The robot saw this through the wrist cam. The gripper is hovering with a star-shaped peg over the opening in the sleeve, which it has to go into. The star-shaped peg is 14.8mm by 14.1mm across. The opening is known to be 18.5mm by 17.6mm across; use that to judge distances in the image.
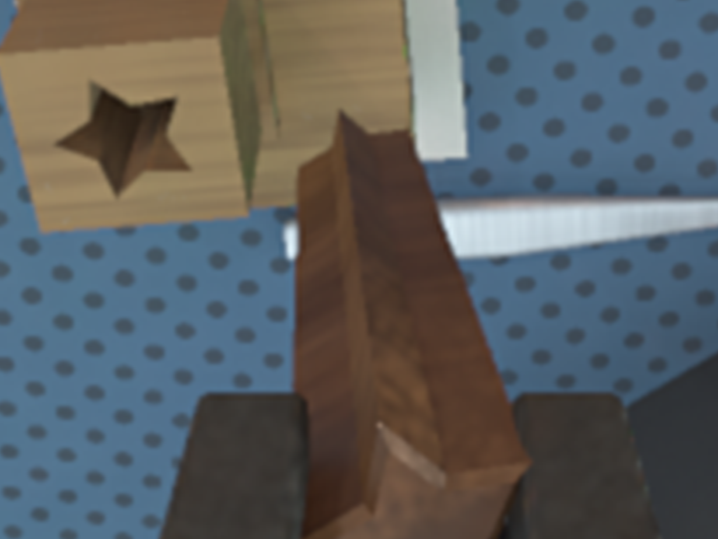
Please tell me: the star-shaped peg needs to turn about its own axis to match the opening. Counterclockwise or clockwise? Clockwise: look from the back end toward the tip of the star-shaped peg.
counterclockwise

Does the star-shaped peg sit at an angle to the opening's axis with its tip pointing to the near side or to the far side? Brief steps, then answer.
If it were straight, the star-shaped peg would be seen about 33° from end-on
It's seen about 14° from end-on
Its back end leans 33 - 14 = 19° to the near side, so its tip points to the far side
Answer: far side

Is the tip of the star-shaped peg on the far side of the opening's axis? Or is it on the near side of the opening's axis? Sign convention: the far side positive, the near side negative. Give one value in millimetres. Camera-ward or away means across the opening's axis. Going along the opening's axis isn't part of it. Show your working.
Tip at (359, 164), opening at (126, 138)
Gap along the axis ≈ 8.0 mm
Pushed straight in, it lands at (360, 131)
Its miss has a component of 47.9 px to the near side
Scale that way ≈ 6.52 px/mm
Offset = 47.9 / 6.52 = 7.3 mm
Answer: -7.3

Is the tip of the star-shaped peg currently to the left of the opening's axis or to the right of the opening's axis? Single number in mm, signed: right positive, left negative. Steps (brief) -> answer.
Tip at (359, 164), opening at (126, 138)
Gap along the axis ≈ 8.0 mm
Pushed straight in, it lands at (360, 131)
Its miss has a component of 229.2 px right
Scale that way ≈ 7.72 px/mm
Offset = 229.2 / 7.72 = 29.7 mm
Answer: +29.7

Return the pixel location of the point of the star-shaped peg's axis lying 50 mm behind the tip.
(382, 298)

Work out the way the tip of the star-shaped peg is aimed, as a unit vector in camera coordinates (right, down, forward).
[-0.08, -0.17, 0.98]

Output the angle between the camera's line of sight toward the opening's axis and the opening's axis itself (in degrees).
33 degrees
